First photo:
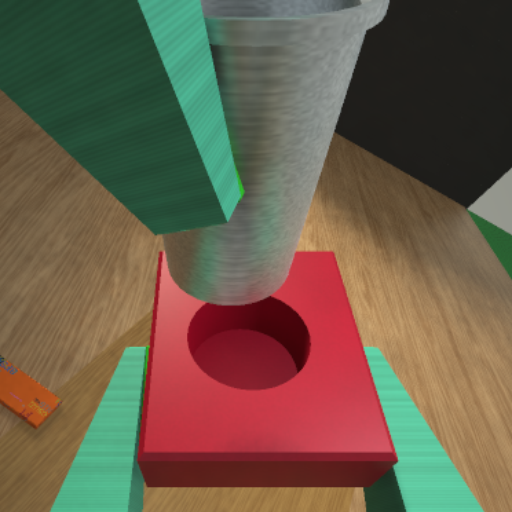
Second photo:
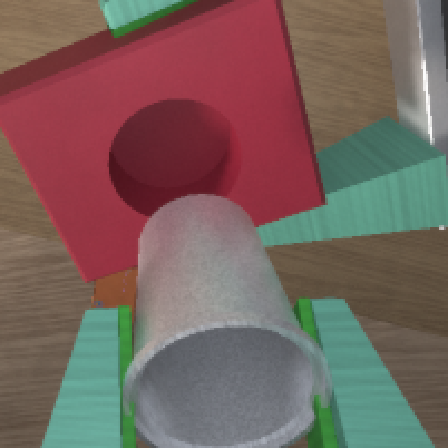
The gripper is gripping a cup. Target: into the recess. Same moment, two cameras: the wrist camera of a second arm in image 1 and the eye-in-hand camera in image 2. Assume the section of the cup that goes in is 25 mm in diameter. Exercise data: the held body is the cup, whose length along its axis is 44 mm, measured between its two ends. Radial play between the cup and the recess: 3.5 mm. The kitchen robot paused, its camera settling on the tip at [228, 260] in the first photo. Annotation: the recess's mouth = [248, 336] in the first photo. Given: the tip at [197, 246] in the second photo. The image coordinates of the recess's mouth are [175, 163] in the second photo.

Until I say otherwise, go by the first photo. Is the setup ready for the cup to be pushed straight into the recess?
No. Move the cup 6.5 mm right. Then push it straight in.
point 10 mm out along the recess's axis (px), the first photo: [252, 311]
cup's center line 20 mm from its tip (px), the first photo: [234, 168]
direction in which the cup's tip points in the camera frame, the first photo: [0.00, 0.62, 0.79]
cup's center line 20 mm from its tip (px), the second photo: [208, 305]
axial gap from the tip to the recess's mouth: 26.7 mm
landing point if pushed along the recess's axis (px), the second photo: [186, 185]
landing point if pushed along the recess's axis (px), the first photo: [223, 338]
